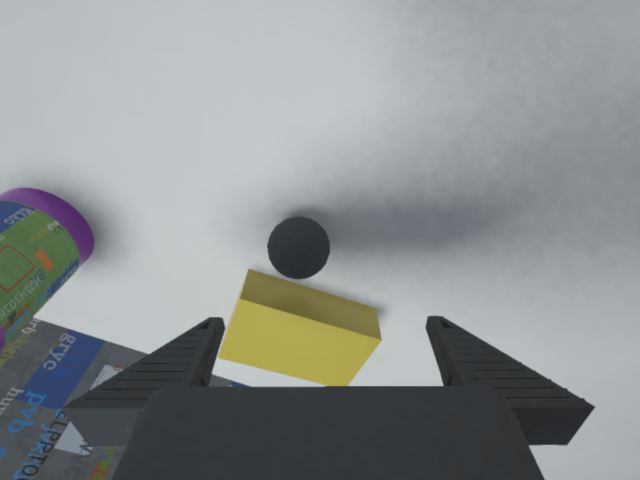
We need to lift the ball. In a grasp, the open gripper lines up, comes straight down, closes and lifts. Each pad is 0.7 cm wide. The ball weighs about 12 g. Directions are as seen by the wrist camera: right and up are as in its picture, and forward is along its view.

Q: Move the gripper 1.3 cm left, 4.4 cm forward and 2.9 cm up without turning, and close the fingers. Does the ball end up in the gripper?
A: Yes

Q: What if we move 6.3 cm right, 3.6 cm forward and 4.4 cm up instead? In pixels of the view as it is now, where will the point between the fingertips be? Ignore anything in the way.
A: (447, 219)

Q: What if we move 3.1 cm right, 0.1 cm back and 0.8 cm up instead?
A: (402, 302)
